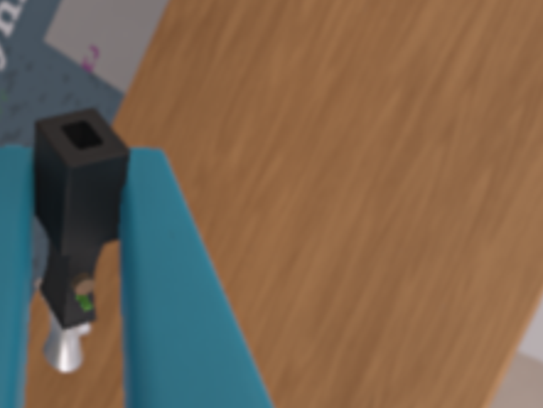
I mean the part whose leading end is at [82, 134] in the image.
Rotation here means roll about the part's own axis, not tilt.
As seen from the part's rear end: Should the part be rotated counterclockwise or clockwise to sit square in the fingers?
Counterclockwise
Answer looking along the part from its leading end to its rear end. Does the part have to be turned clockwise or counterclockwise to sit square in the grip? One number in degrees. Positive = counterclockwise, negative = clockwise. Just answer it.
-26.0
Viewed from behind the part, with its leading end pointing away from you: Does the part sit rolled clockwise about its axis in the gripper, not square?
Yes
